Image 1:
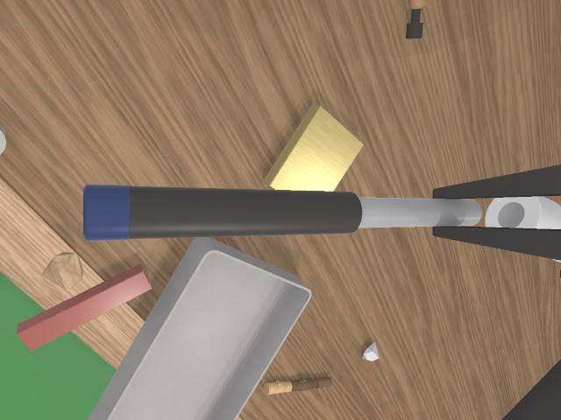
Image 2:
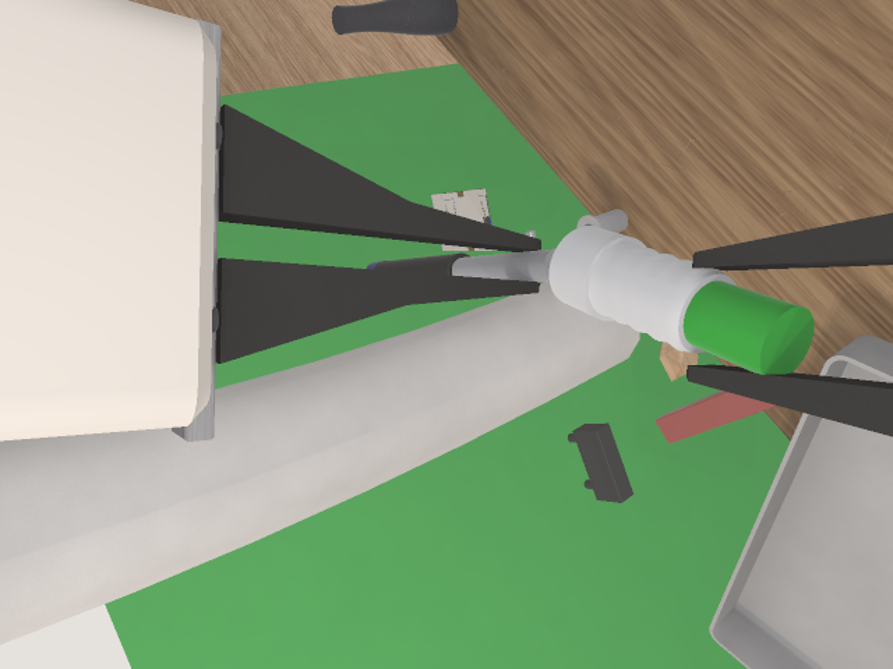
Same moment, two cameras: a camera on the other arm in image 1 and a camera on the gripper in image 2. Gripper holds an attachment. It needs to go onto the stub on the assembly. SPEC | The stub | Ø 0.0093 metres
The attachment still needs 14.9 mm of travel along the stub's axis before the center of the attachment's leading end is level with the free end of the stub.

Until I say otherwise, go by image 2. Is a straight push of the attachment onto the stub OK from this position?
No. Tilt the attachment's back end 16° toward the top of the picture and 3° further from the camera, pivoting on its leading end. Shift the attachment 1 mm toward the top of the picture and 5 mm further from the camera. Then guide it straight on.
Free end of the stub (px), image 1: (470, 212)
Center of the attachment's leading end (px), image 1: (510, 215)
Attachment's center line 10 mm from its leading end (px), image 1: (528, 223)
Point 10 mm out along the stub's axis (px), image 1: (490, 212)
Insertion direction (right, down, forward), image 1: [-0.91, 0.00, -0.41]
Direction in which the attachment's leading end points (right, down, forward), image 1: [-0.88, -0.28, -0.38]
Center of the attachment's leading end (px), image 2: (581, 265)
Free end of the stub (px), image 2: (557, 265)
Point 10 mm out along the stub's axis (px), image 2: (581, 263)
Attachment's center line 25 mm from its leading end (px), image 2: (651, 292)
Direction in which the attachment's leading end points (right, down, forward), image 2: [-0.46, -0.34, 0.82]
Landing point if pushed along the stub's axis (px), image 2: (544, 267)
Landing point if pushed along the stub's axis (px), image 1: (481, 215)

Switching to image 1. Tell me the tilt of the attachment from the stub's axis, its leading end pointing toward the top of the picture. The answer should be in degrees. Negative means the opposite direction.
16
